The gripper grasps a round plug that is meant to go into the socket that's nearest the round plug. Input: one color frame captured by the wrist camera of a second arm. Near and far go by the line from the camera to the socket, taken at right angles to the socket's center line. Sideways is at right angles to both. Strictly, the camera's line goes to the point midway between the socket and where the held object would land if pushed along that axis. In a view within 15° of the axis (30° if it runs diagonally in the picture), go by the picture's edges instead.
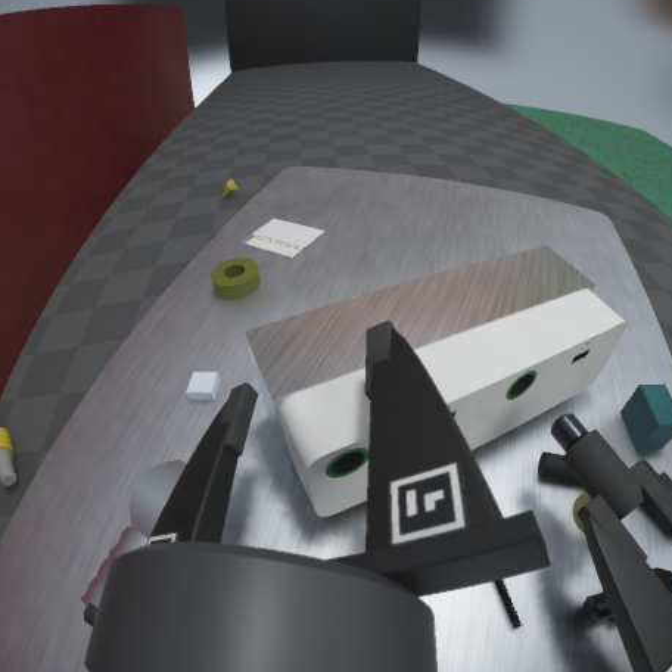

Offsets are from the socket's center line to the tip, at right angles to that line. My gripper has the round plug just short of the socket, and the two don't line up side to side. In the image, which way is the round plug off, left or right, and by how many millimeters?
Right, 2.2 mm

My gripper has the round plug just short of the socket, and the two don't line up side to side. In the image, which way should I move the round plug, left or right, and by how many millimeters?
Left, 2.2 mm

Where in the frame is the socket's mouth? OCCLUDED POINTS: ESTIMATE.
(521, 385)

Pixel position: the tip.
(559, 421)

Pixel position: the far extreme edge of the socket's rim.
(525, 389)

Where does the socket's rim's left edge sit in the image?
(510, 395)

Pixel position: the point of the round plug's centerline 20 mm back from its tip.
(588, 456)

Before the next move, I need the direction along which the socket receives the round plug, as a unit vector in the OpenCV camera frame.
[-0.46, -0.67, 0.58]

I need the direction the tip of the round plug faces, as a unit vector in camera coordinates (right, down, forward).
[-0.43, -0.67, 0.61]

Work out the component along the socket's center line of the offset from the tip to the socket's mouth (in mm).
23.2
